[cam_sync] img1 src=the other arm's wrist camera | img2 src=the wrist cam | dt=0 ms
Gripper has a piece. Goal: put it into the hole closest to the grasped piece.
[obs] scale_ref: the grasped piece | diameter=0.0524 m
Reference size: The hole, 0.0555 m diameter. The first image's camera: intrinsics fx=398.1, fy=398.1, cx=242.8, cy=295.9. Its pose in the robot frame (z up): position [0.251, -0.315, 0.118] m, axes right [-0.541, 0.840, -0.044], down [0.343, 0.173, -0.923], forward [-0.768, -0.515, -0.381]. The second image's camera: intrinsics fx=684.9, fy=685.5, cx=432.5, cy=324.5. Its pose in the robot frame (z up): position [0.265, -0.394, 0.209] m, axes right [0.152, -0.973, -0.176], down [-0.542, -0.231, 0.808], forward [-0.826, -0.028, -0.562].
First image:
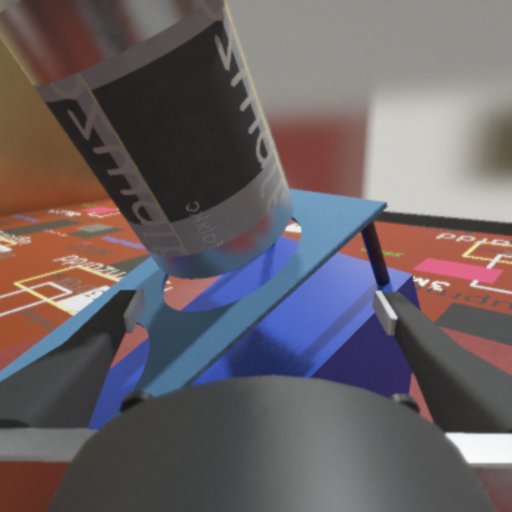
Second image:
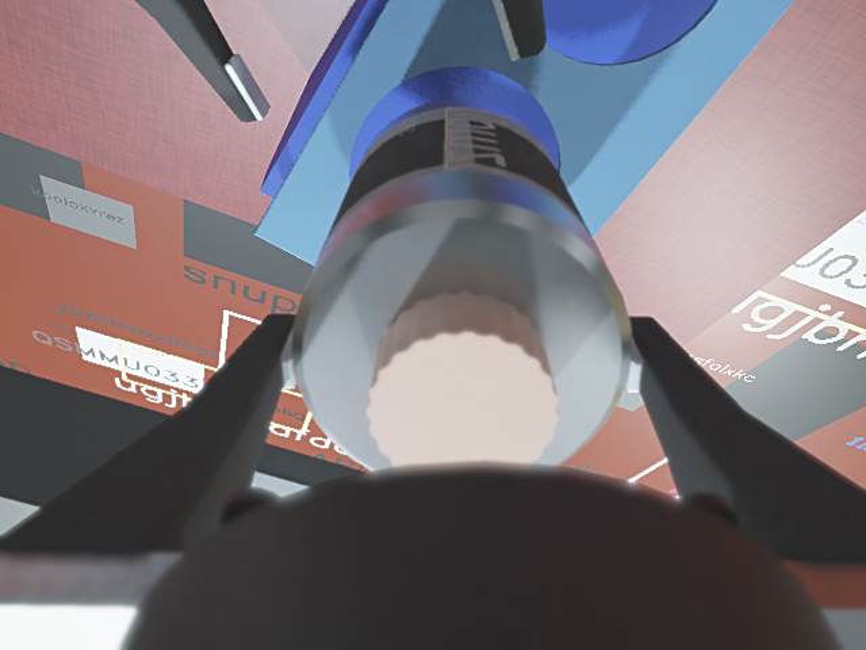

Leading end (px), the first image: [223, 229]
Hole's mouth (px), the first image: [228, 256]
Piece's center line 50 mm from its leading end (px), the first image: [152, 86]
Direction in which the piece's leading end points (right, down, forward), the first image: [0.35, 0.66, 0.66]
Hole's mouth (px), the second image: [455, 177]
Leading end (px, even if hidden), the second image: [455, 204]
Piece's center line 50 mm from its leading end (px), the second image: [458, 288]
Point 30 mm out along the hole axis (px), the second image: [470, 225]
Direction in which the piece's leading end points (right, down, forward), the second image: [0.02, -0.47, 0.88]
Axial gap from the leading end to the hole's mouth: 9 mm
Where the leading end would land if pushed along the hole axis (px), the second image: [451, 191]
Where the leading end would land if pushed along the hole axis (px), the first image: [233, 249]

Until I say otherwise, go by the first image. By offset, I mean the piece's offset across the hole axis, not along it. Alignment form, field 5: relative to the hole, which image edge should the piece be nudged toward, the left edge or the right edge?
Left edge

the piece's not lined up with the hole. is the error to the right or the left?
to the right

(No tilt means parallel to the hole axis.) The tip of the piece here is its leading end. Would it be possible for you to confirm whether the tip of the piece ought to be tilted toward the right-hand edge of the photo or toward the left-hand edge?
It ought to be tilted toward the right-hand edge.

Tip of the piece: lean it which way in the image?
Right

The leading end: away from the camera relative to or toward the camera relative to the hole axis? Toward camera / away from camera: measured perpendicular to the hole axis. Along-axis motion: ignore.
Away

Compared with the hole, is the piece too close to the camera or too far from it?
Too far

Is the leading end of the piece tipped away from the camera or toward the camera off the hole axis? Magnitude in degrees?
Away, 7°

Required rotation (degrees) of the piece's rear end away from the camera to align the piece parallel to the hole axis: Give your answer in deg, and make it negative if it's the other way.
7
